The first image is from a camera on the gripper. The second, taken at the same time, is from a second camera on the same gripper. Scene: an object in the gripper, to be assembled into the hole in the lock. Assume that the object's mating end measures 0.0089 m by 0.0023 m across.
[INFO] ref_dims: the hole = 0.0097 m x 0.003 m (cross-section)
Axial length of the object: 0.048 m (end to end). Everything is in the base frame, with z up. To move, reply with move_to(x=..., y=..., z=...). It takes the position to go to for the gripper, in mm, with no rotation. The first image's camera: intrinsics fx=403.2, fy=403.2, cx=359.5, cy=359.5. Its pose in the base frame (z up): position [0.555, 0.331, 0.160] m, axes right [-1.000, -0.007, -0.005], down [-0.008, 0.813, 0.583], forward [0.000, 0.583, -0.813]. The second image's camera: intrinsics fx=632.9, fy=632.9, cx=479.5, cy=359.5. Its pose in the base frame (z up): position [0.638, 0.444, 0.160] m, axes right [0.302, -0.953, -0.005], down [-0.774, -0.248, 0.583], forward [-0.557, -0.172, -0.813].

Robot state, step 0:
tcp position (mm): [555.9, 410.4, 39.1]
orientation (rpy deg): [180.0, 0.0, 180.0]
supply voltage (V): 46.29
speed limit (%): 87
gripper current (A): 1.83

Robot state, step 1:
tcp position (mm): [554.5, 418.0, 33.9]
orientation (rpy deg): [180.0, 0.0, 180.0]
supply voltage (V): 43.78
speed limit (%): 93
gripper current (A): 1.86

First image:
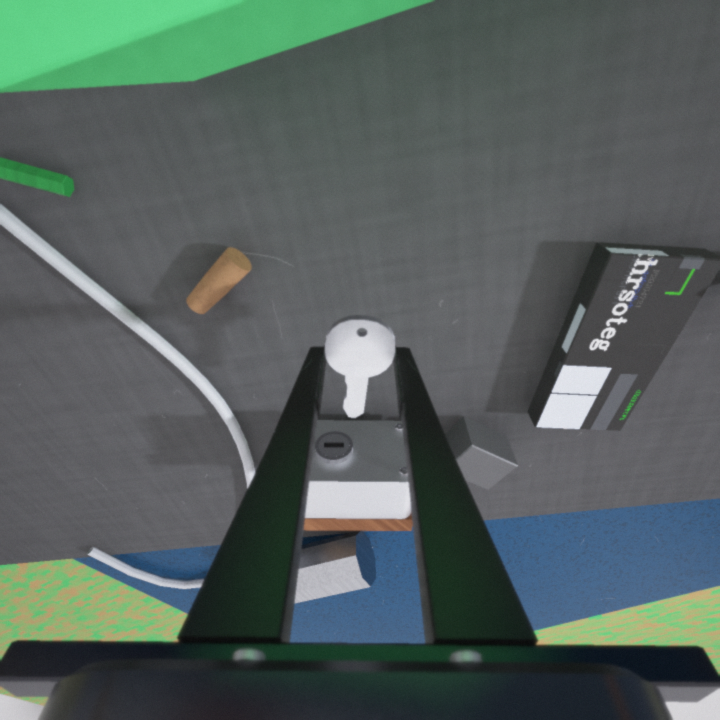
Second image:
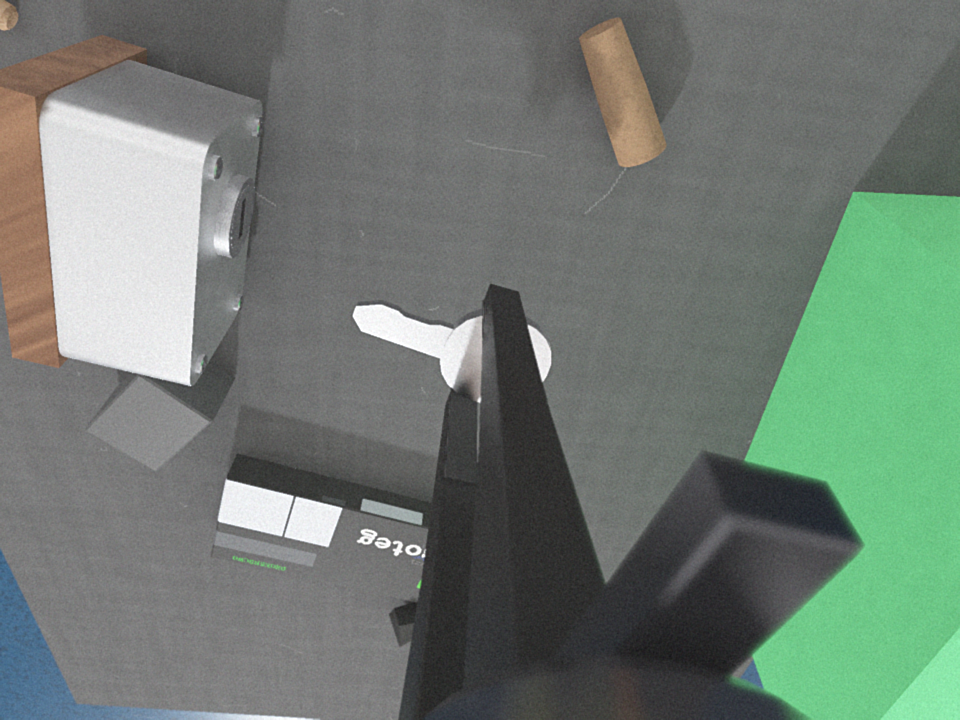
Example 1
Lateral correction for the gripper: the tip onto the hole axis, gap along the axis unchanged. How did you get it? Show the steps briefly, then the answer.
Now at [554.5, 418.0, 33.9]
Move by [9.1, 0.0, -10.2]
x: 554.5 + 9.1 = 563.6
y: 418.0 + 0.0 = 418.0
z: 33.9 - 10.2 = 23.7
Answer: move_to(x=563.6, y=418.0, z=23.7)
